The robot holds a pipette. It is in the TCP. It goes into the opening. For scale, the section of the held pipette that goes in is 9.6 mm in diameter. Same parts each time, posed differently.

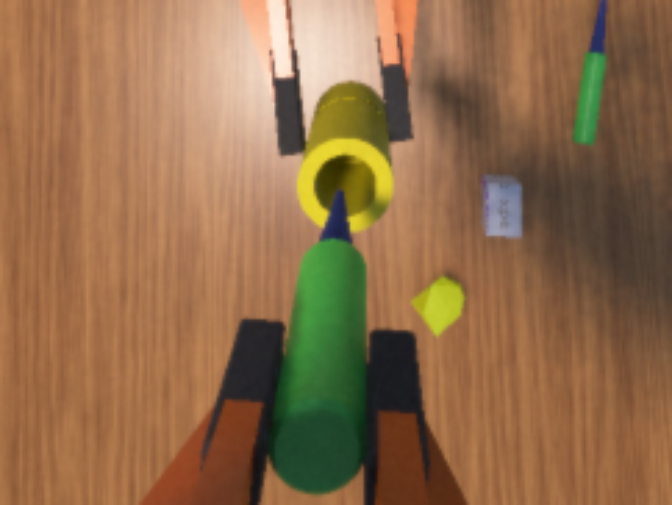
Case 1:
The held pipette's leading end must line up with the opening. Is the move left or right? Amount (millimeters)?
right, 1.1 mm
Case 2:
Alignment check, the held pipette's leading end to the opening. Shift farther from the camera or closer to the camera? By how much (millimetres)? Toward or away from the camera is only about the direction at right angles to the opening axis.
farther, 1.3 mm
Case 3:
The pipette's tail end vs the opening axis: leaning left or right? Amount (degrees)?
0°
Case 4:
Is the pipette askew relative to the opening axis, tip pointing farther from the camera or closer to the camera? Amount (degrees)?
0°
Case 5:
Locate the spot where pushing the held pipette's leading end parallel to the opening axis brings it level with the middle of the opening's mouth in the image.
(341, 180)

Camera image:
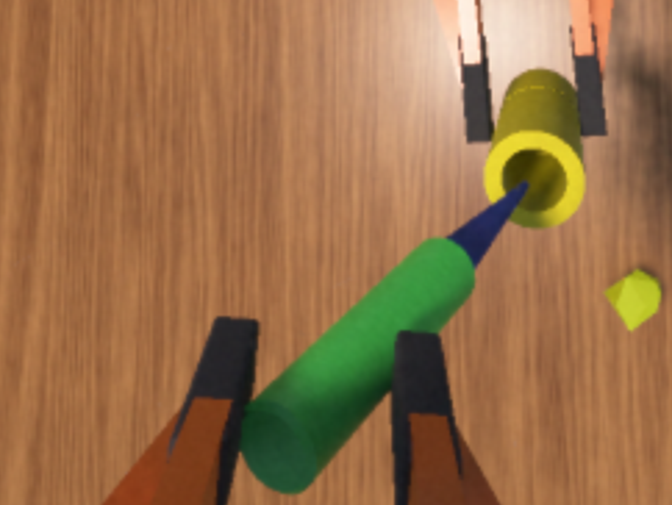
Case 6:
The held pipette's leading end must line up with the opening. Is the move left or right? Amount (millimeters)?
right, 1.9 mm
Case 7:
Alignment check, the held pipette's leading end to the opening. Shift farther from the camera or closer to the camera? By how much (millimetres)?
farther, 2.8 mm
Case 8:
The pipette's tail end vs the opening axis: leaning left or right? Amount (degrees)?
left, 17°
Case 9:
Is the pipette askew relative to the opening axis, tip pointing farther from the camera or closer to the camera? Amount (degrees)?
closer, 4°
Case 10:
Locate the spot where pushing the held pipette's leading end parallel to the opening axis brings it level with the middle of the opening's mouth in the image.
(527, 168)
